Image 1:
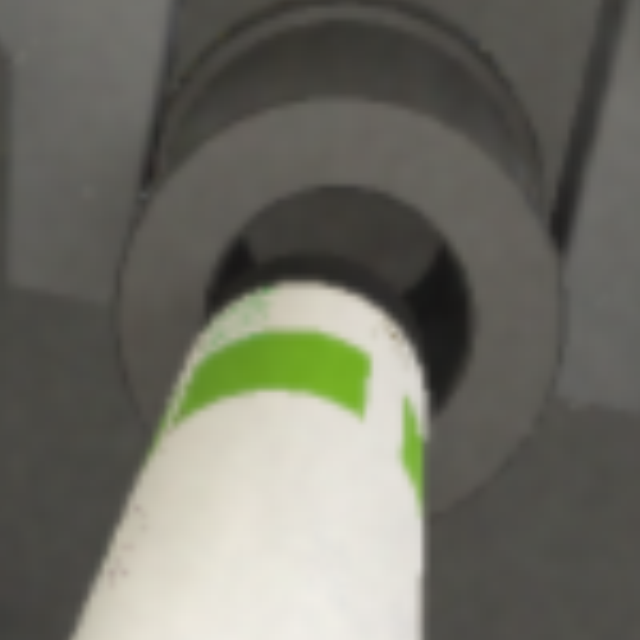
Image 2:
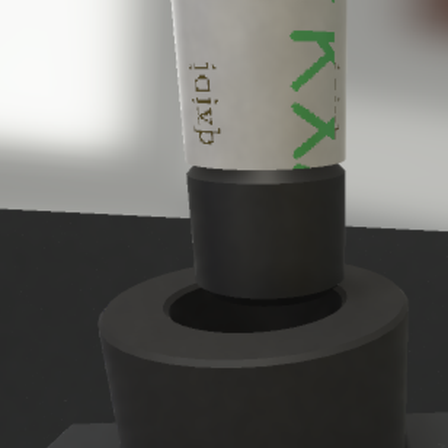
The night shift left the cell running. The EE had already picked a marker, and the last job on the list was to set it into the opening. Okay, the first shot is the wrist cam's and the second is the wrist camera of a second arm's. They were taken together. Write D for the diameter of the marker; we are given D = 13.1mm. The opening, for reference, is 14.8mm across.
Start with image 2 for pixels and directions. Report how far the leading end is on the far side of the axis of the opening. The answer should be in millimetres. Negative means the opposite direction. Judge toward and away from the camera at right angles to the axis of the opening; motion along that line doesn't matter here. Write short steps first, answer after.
Leading end at (271, 285), opening at (256, 298)
Gap along the axis ≈ 0.3 mm
Pushed straight in, it lands at (271, 288)
Its miss has a component of 8.8 px to the far side
Scale that way ≈ 3.64 px/mm
Offset = 8.8 / 3.64 = 2.4 mm
Answer: 2.4
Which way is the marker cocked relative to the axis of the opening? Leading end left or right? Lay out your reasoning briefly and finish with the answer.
Leading end at (271, 285)
10 mm back along its center line: (266, 170)
If it were straight, that would be at (263, 170)
The difference has a component of 3.2 px right
At about 12.12 px/mm, that's 3.2 / 12.12 = 0.3 mm
Its tail end leans asin(0.3 / 10) = 2° that way, so its leading end points left
Answer: Left
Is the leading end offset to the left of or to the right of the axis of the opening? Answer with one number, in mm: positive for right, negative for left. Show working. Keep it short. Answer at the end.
Leading end at (271, 285), opening at (256, 298)
Gap along the axis ≈ 0.3 mm
Pushed straight in, it lands at (271, 288)
Its miss has a component of 16.0 px right
Scale that way ≈ 11.5 px/mm
Offset = 16.0 / 11.5 = 1.4 mm
Answer: 1.4
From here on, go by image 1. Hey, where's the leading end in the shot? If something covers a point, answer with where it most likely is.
(311, 363)
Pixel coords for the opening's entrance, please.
(339, 322)
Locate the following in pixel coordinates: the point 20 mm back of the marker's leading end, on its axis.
(293, 445)
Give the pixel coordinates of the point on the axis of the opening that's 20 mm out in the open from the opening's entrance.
(336, 400)
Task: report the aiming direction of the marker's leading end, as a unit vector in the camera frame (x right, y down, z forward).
[0.03, -0.32, 0.95]
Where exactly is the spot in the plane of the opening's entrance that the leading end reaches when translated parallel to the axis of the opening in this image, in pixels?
(311, 362)
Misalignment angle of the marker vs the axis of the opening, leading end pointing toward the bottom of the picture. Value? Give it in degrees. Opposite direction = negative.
0
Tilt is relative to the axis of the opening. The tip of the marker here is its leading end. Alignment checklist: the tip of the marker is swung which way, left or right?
right
